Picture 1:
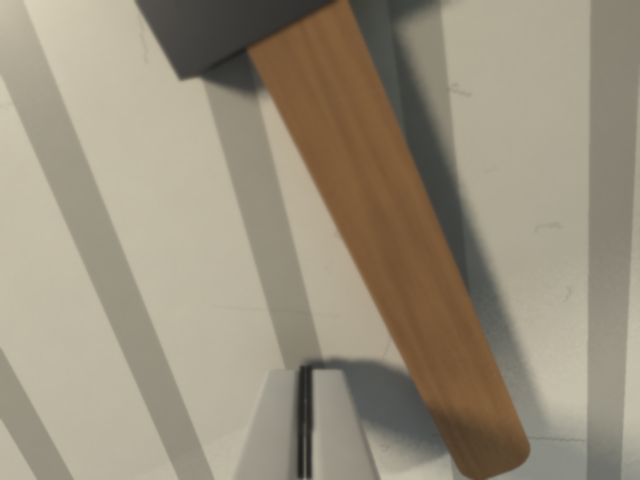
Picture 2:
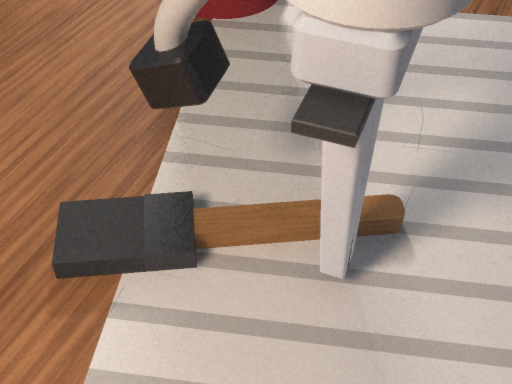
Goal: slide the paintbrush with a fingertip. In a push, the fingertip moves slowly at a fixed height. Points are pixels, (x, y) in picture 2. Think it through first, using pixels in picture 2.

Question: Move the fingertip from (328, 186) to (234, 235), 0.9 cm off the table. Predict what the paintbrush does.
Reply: Center of mass: (200, 228)
Looking along the push, its line passes 1.6 cm left of the center of mass.
Pushing on the left turns it clockwise.
Answer: It slides, and turns clockwise by about 20° (seen from above).
